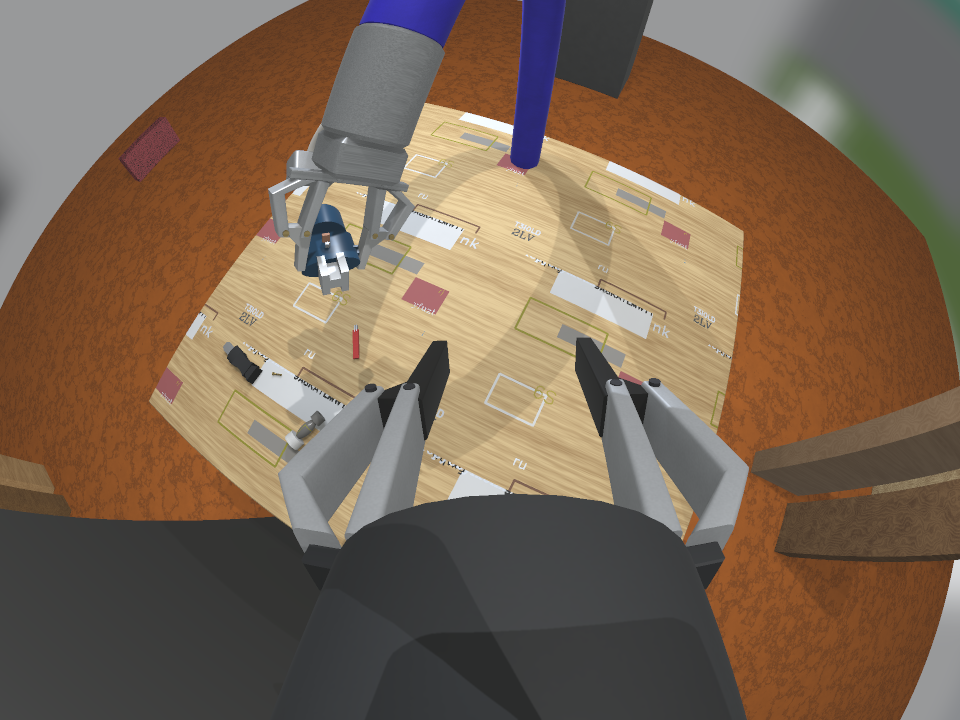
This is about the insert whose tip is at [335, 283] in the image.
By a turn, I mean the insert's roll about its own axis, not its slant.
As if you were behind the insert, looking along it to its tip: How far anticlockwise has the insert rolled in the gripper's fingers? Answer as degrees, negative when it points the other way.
-19
